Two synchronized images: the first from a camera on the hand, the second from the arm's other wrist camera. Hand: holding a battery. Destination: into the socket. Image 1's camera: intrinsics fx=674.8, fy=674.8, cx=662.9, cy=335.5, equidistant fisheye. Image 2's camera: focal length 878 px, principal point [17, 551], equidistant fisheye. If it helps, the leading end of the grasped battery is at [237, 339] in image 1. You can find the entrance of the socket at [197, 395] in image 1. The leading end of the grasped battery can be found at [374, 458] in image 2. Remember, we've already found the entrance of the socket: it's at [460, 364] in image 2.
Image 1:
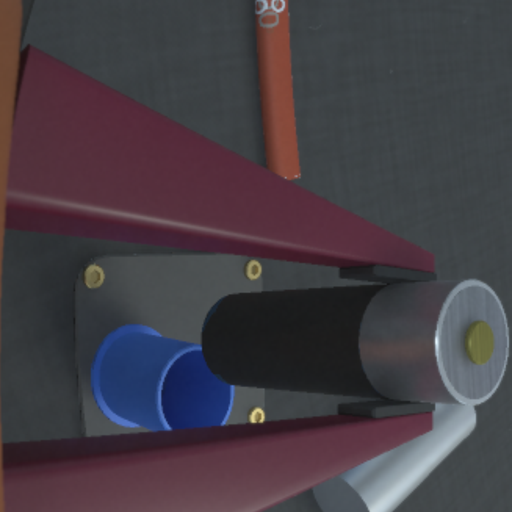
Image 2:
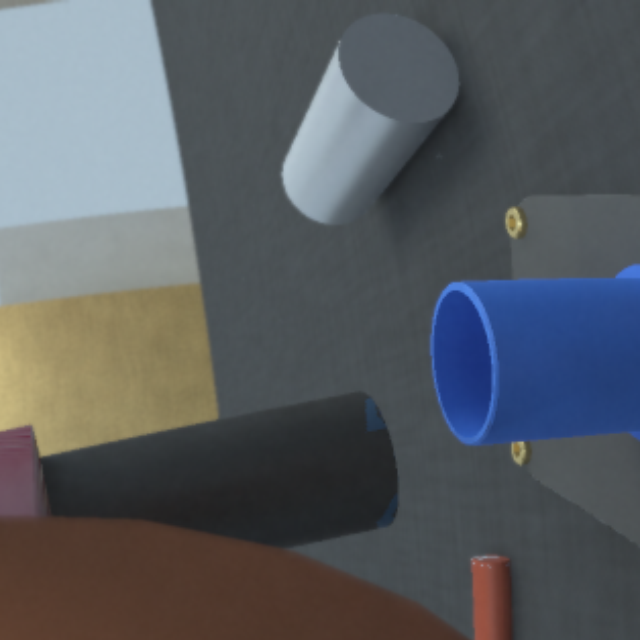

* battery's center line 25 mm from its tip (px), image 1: [302, 340]
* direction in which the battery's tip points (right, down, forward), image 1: [-0.94, 0.00, 0.33]
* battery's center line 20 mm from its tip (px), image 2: [250, 484]
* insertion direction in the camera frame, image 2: [0.99, -0.11, -0.11]
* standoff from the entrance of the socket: 13 mm
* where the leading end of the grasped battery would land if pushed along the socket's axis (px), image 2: [451, 451]
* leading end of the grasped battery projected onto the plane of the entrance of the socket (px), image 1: [207, 334]

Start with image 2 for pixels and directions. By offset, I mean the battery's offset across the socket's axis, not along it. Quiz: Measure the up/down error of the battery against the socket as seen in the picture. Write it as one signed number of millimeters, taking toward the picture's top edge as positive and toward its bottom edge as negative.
-13 mm

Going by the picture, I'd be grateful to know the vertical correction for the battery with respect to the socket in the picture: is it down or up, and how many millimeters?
Up, 13 mm

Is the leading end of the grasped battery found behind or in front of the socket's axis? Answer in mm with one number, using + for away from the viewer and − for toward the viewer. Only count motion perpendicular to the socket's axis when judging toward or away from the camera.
7

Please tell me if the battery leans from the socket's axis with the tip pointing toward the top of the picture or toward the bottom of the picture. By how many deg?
up, 6°

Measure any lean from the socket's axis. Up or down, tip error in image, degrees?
Up 6°

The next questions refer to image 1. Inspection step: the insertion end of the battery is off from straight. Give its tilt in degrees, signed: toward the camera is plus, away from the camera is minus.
-3°
